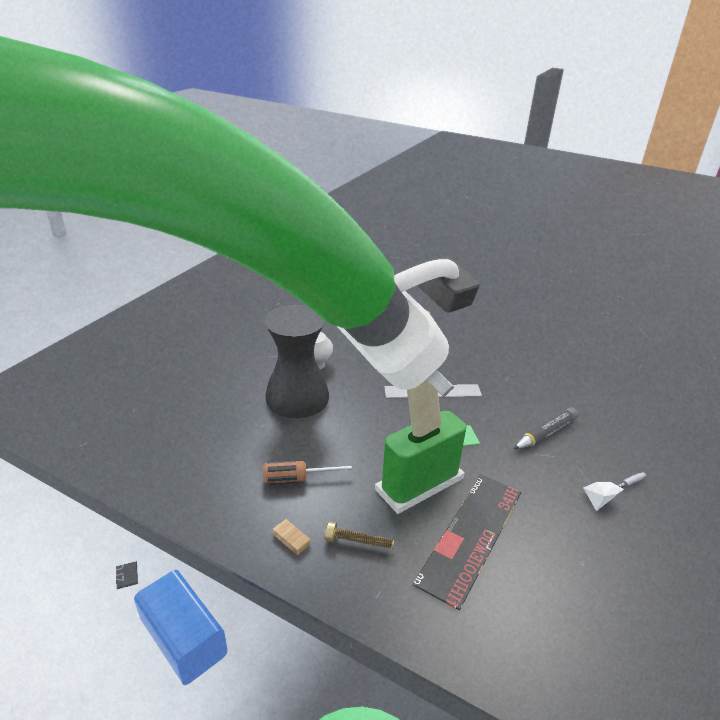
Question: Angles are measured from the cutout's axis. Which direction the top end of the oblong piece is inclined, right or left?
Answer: It is inclined to the left.
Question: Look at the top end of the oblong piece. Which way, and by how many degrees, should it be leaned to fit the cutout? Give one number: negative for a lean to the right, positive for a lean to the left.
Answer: -12°
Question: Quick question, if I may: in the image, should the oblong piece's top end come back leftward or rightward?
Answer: It should come back 12° rightward.
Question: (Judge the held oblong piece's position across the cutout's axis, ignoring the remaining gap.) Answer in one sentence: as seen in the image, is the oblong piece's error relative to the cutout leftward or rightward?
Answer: Its error is rightward.
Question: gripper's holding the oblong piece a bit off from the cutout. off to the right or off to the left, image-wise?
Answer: to the right
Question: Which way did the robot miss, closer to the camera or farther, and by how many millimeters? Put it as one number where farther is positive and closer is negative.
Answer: +3 mm
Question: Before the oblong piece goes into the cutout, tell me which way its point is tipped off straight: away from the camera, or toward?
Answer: Toward
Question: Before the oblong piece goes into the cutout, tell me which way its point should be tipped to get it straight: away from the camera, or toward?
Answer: Away
